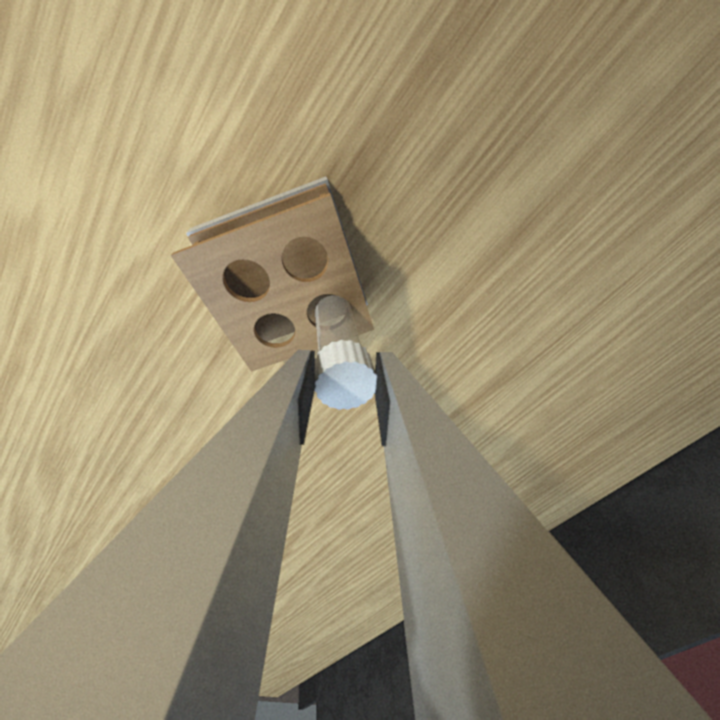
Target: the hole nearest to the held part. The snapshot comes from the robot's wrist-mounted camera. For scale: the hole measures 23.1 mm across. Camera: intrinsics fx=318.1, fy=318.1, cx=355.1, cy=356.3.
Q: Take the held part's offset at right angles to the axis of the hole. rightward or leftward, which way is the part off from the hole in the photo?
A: rightward
